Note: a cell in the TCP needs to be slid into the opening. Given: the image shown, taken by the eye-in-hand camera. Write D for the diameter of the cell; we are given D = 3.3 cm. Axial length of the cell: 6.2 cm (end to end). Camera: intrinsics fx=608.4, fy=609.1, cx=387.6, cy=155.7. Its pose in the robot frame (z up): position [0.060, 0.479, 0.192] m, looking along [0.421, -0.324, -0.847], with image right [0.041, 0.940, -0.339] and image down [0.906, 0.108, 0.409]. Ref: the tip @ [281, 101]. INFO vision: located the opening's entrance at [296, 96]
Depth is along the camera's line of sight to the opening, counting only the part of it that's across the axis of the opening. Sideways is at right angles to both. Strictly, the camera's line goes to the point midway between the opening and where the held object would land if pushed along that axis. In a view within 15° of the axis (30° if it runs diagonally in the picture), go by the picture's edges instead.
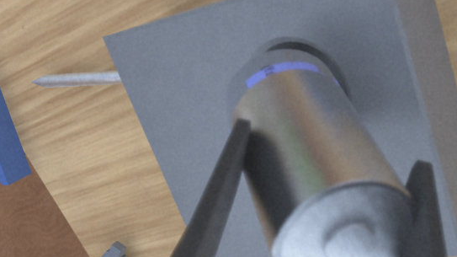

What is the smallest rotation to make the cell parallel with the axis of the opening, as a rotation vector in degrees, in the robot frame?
[41, -13, 0]
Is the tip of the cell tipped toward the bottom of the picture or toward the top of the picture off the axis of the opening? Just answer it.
up
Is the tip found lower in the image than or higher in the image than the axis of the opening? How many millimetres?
1.3 mm higher
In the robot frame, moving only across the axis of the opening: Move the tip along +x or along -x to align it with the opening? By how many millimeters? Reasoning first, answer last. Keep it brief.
Move toward the bottom of the picture ≈ 1.3 mm, along [0.83, 0.56, 0.00]
Move to the far side ≈ 3.9 mm, along [0.56, -0.83, 0.00]
x: 1.3 × 0.83 + 3.9 × 0.56 = 3.3 mm
Answer: 3.3 mm +x
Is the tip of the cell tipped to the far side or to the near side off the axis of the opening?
far side
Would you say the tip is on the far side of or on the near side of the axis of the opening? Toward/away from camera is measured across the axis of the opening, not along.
near side
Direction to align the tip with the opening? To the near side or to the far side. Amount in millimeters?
3.9 mm to the far side
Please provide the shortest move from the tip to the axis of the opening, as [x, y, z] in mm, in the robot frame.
[3.3, -2.5, 0.0]
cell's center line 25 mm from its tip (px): [304, 149]
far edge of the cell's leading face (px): [246, 142]
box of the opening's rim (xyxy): [249, 43, 345, 145]
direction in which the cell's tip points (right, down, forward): [-0.37, -0.56, 0.74]
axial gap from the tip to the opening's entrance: 13.1 mm
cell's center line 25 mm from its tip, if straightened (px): [233, 133]
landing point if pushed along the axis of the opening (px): [302, 86]
